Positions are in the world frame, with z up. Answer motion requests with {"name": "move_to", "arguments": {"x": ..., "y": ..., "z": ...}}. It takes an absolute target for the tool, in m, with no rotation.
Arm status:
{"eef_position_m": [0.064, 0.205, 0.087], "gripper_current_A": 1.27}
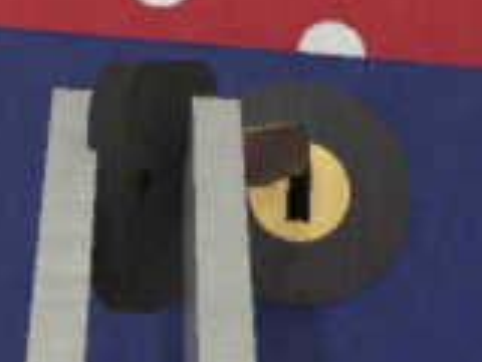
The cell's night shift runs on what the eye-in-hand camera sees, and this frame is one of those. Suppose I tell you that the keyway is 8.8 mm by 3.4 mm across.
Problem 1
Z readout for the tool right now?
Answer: 0.087 m
